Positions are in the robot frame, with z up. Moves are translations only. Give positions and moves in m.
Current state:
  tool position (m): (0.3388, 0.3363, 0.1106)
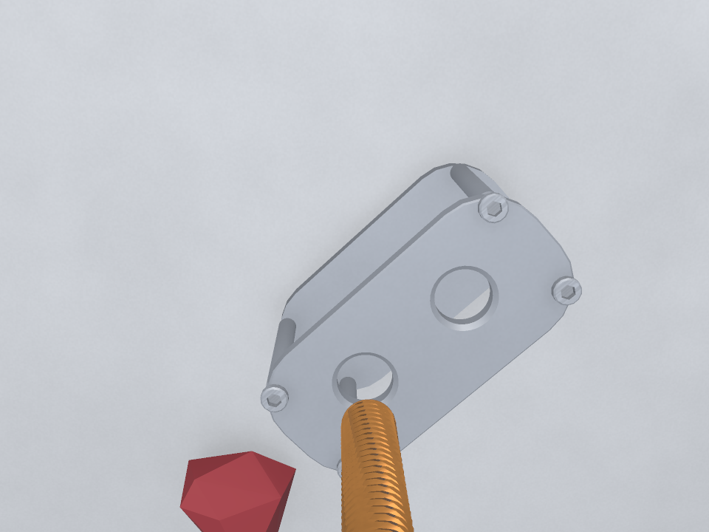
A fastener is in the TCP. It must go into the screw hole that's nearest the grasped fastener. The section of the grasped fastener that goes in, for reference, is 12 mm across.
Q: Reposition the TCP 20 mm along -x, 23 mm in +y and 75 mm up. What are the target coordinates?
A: (0.3188, 0.3593, 0.1856)
